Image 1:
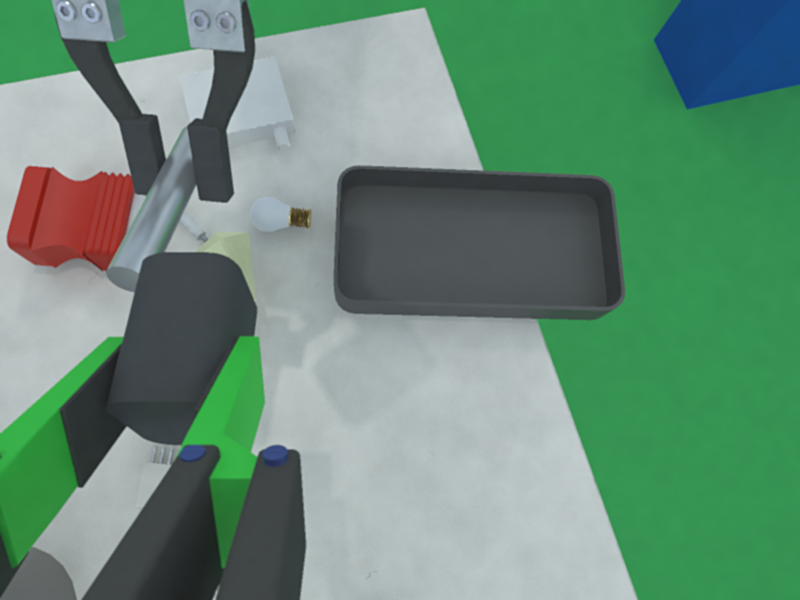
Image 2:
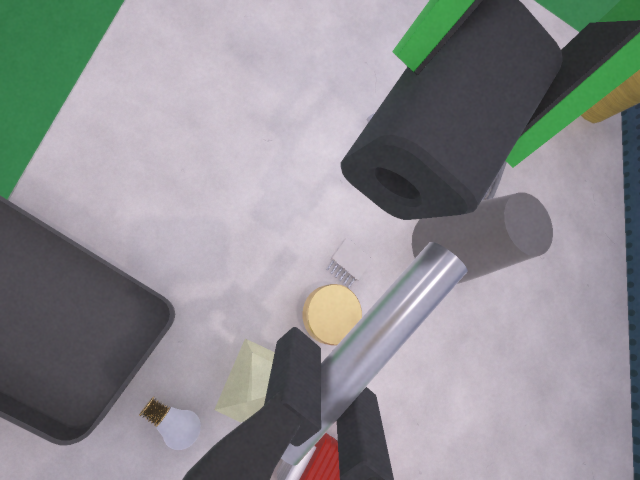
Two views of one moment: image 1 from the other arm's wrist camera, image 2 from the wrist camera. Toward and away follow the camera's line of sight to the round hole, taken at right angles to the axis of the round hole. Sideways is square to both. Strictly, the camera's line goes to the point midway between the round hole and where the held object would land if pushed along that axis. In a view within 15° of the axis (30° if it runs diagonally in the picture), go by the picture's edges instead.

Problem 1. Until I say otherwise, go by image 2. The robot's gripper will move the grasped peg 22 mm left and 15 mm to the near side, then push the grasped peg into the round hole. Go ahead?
No. Swing the grasped peg's tail end 10° right and 3° to the near side, pivoting on its leading end. Then make that move, and guide it straight in.
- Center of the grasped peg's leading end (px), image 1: [127, 279]
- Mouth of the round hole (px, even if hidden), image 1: [206, 285]
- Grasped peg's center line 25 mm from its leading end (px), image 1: [156, 221]
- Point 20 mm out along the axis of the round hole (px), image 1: [216, 231]
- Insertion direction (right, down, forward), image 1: [0.00, 0.87, -0.49]
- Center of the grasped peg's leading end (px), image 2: [447, 257]
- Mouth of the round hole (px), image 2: [393, 187]
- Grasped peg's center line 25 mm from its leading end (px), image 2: [388, 323]
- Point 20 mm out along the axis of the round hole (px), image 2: [351, 251]
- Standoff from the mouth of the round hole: 4 mm
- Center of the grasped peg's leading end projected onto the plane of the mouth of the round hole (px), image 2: [454, 245]
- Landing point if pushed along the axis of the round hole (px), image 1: [124, 291]
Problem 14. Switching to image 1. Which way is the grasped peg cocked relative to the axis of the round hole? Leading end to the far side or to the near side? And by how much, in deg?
4° to the near side
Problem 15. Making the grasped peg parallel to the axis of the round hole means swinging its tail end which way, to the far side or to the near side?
Near side
